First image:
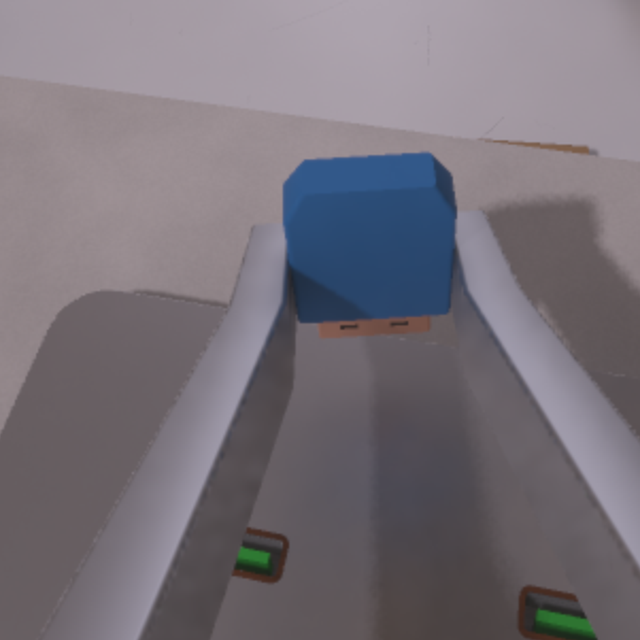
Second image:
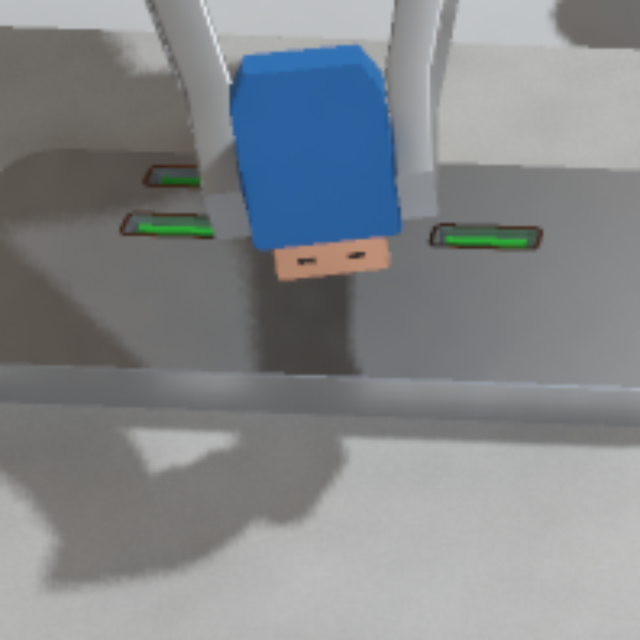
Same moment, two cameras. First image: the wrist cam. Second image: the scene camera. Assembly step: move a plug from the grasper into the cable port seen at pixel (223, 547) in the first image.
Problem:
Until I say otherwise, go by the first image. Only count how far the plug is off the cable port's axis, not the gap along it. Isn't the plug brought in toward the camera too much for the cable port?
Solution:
No
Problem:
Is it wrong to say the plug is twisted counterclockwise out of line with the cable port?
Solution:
No
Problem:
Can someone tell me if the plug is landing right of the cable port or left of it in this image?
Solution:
It's landing right of it.
